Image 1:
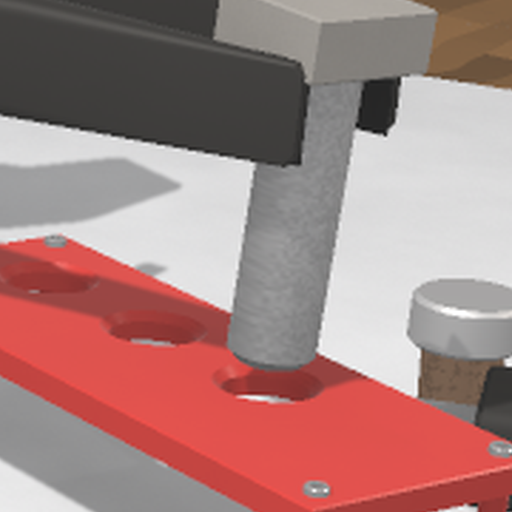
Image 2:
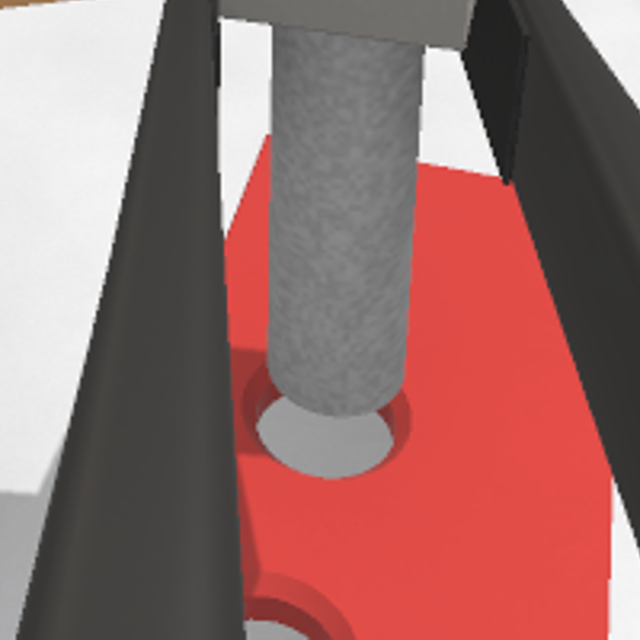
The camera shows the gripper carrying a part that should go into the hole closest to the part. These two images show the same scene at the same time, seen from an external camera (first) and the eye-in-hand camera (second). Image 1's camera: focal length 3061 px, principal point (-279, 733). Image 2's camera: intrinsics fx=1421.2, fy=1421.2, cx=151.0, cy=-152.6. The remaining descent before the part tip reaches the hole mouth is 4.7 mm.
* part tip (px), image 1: (269, 359)
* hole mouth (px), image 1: (267, 382)
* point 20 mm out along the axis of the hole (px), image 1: (280, 277)
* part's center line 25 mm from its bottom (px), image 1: (291, 227)
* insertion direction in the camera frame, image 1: [-0.04, 0.89, 0.45]
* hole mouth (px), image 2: (326, 409)
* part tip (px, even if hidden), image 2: (335, 378)
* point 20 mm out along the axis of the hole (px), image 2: (333, 281)
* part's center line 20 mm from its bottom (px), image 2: (340, 243)
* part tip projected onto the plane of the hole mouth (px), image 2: (333, 406)
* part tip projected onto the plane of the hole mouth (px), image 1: (266, 384)
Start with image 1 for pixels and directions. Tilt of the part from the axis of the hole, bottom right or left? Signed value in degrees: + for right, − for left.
-2
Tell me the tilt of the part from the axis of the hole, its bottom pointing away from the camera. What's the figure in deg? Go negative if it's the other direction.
0
